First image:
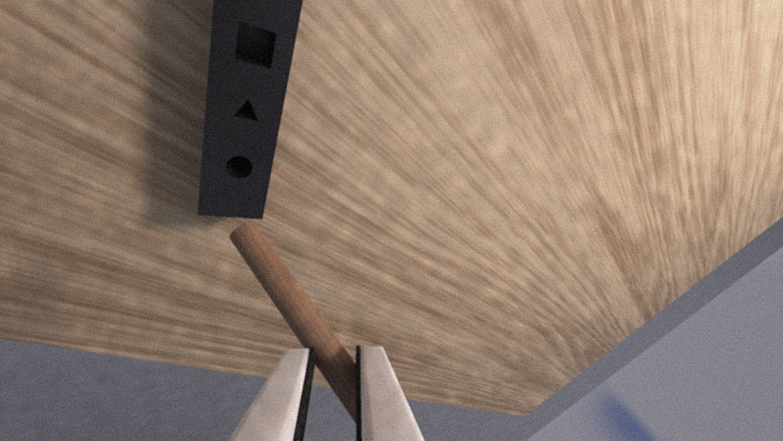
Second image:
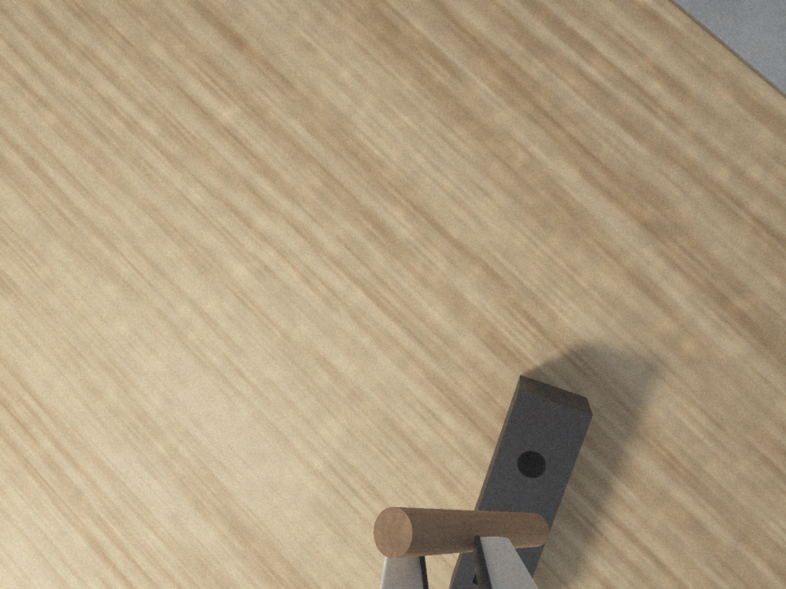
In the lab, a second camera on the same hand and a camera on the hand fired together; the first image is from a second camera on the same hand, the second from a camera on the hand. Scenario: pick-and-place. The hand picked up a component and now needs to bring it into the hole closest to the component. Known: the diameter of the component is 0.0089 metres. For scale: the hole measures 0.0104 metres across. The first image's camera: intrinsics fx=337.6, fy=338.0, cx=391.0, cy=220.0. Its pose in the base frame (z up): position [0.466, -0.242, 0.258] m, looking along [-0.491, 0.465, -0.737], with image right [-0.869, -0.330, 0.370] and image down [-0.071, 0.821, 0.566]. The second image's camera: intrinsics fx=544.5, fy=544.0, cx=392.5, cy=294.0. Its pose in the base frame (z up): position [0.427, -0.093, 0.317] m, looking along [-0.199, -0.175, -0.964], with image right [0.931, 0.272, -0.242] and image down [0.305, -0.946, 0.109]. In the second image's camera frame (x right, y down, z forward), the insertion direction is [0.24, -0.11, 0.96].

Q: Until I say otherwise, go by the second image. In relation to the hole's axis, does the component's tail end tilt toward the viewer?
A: Yes
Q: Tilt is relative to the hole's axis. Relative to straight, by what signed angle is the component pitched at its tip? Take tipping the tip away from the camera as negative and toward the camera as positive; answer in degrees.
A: -27°
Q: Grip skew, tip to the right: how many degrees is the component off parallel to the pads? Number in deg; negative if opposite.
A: +37
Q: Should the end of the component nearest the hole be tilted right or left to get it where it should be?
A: left
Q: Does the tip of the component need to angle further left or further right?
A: Further left
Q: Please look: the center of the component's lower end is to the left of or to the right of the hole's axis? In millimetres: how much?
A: 0.5 mm right
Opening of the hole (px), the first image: (239, 167)
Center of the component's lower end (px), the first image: (243, 231)
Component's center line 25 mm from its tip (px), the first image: (286, 293)
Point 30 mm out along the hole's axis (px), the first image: (242, 205)
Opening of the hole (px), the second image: (531, 464)
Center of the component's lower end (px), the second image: (534, 529)
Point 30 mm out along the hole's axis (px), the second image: (532, 503)
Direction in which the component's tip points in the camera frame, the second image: [0.57, 0.32, 0.76]
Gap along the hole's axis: 45.3 mm
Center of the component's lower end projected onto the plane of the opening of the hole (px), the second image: (533, 464)
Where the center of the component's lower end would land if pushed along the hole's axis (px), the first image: (238, 167)
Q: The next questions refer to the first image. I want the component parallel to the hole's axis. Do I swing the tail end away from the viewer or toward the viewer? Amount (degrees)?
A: 23° toward
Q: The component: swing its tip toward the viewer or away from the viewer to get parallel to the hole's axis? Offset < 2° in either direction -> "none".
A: Away
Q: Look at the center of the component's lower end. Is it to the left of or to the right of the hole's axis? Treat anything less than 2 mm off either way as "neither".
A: neither
